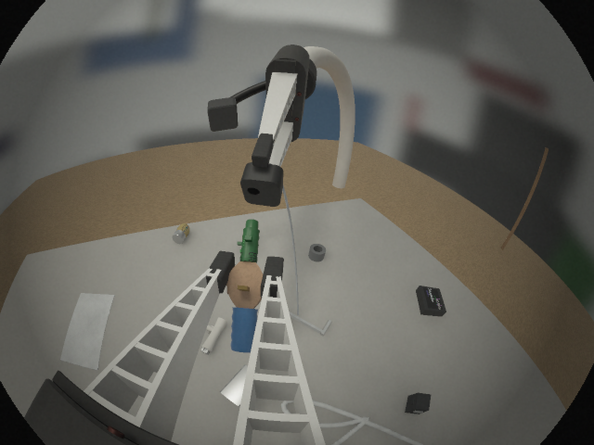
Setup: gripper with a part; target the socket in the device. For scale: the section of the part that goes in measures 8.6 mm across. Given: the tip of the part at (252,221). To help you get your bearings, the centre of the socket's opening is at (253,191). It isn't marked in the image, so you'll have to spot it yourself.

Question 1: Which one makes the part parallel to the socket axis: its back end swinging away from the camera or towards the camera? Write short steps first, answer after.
If it were straight, the part would be seen about 67° from end-on
It's seen about 65° from end-on
Its back end leans 67 - 65 = 2° towards the camera, so its tip points away from the camera
Answer: away
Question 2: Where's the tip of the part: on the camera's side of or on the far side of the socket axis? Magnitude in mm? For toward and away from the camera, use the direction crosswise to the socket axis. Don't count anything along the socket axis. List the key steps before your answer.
Tip at (252,221), socket at (253,191)
Gap along the axis ≈ 22.5 mm
Pushed straight in, it lands at (259,193)
Its miss has a component of 0.6 px away from the camera
Scale that way ≈ 0.72 px/mm
Offset = 0.6 / 0.72 = 0.8 mm
Answer: far side, 0.8 mm
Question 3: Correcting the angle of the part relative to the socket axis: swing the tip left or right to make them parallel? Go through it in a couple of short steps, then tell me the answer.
Tip at (252,221)
50 mm back along its center line: (245,297)
If it were straight, that would be at (237,296)
The difference has a component of 8.4 px right
At about 1.67 px/mm, that's 8.4 / 1.67 = 5.0 mm
Its back end leans asin(5.0 / 50) = 6° that way, so its tip points left
Answer: right
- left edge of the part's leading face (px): (246,220)
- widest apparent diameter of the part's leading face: 12 px
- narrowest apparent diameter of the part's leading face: 5 px
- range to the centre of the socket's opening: 14.9 cm
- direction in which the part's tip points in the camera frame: [0.02, -0.91, 0.42]
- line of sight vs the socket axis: 59 degrees
